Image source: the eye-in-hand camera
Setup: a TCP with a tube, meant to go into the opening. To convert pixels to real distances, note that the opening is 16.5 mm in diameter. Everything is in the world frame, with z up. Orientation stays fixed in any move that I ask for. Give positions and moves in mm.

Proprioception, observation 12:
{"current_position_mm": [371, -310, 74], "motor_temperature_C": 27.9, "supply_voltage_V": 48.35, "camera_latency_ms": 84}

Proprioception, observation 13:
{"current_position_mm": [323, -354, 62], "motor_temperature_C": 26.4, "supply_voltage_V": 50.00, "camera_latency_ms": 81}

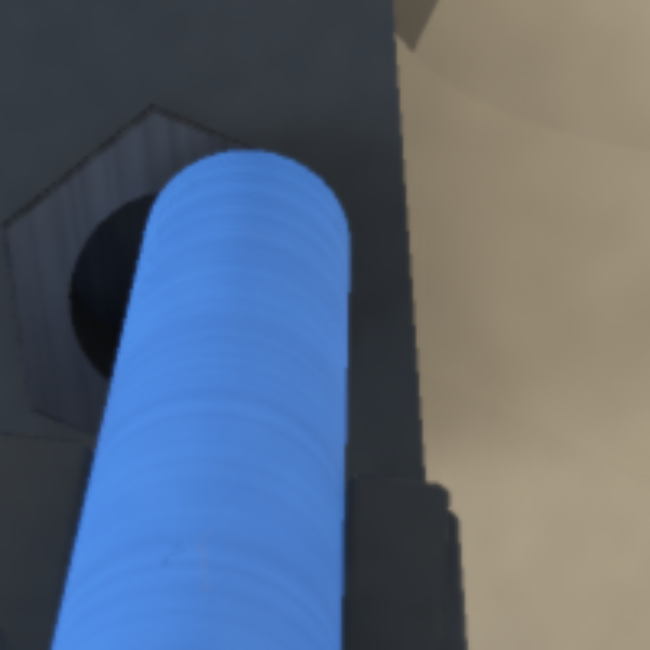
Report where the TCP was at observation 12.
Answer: [371, -310, 74]
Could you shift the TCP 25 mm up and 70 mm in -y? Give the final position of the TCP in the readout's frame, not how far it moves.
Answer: [323, -424, 87]
